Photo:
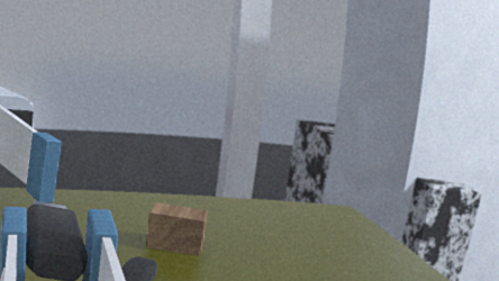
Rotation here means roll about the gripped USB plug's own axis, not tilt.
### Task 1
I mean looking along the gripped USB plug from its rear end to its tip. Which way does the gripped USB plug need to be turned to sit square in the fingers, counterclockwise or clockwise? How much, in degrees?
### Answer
counterclockwise, 9°

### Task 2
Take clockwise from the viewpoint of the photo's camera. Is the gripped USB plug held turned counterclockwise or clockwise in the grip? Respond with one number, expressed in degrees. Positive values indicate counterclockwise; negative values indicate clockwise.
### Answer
-9

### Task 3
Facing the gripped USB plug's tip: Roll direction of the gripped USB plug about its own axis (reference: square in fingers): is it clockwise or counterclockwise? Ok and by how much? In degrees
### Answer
counterclockwise, 9°

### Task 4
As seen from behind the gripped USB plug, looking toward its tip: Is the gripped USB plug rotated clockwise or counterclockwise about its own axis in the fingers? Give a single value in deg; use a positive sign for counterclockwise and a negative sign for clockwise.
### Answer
-9
